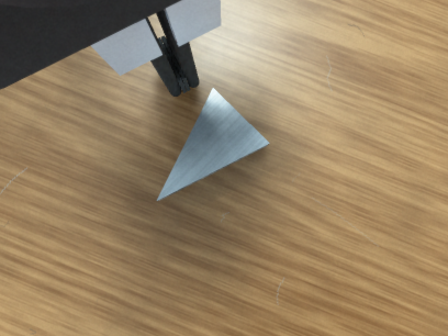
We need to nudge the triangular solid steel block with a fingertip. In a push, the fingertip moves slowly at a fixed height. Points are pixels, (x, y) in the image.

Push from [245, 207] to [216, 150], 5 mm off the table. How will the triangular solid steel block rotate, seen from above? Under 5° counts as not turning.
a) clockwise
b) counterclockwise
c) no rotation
c
